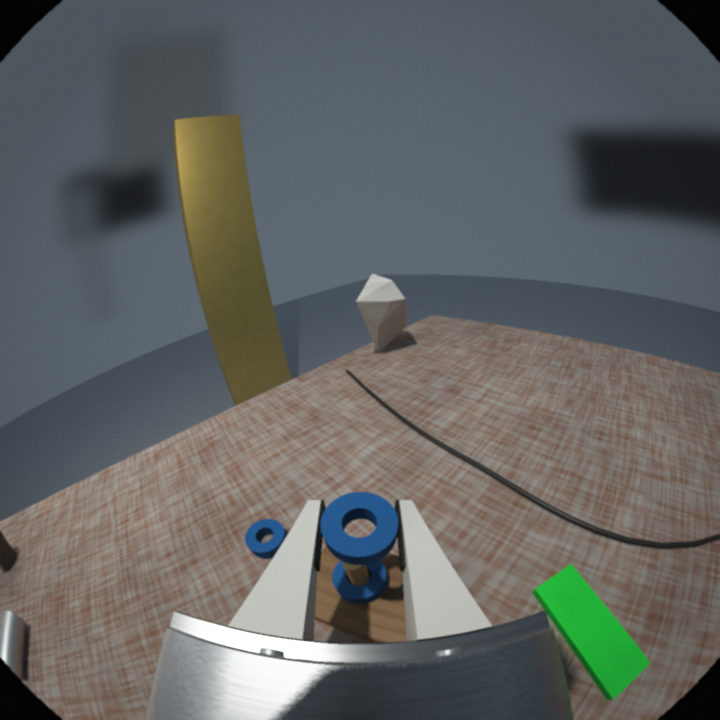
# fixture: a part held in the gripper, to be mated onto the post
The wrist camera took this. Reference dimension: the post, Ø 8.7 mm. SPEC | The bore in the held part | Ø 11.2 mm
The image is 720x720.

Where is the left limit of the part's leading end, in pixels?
(325, 542)
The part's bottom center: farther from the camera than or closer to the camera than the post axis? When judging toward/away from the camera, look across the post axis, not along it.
closer
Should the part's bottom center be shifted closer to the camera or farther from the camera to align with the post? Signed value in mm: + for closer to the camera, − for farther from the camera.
-4.9
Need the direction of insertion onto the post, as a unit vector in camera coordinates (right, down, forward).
[0.16, 0.91, 0.39]
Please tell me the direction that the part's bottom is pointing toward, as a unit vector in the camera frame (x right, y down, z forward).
[0.06, 0.87, 0.49]
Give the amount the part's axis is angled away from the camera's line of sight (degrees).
27 degrees
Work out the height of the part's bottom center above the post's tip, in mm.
26.6 mm
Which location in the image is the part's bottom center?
(360, 532)
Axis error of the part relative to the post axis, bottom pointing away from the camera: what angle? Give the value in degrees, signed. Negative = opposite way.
+8
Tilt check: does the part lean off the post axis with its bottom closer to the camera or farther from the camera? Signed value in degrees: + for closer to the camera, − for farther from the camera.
-8
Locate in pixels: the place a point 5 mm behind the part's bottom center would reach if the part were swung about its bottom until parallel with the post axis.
(358, 524)
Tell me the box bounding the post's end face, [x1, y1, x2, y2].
[342, 552, 363, 569]
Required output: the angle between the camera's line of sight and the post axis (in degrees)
29 degrees
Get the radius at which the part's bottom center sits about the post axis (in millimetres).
7.9 mm
